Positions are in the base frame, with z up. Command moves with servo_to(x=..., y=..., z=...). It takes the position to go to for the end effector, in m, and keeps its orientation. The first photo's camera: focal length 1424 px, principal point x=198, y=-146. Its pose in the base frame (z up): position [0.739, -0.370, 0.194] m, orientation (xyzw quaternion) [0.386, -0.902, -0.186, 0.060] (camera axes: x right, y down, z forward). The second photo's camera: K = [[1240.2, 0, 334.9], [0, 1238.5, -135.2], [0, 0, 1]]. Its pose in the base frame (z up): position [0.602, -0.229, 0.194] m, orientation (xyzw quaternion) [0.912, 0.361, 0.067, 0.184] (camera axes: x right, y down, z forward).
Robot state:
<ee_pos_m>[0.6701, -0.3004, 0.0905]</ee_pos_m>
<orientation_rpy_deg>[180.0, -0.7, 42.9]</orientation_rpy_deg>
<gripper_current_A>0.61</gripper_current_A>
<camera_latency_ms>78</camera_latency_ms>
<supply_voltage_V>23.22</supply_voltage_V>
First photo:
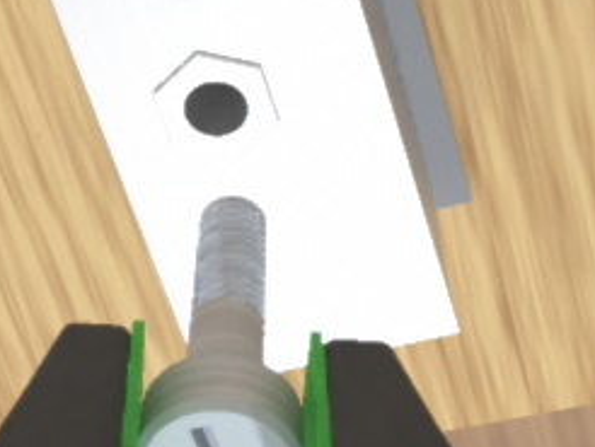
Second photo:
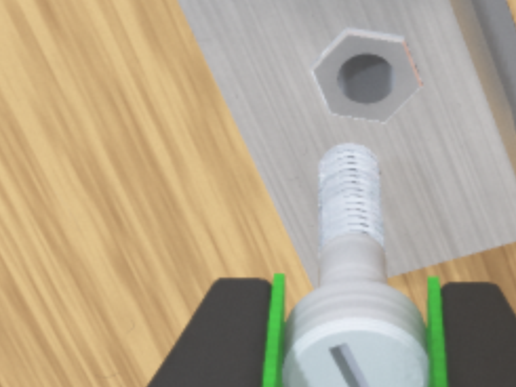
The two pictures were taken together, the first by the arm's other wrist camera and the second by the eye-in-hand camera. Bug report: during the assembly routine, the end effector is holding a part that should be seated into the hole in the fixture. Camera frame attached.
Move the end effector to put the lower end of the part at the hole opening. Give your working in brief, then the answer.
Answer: Now at [0.6701, -0.3004, 0.0905]
Move by [0.0023, 0.0013, -0.0219]
x: 0.6701 + 0.0023 = 0.6724
y: -0.3004 + 0.0013 = -0.2991
z: 0.0905 - 0.0219 = 0.0686
Answer: servo_to(x=0.6724, y=-0.2991, z=0.0686)
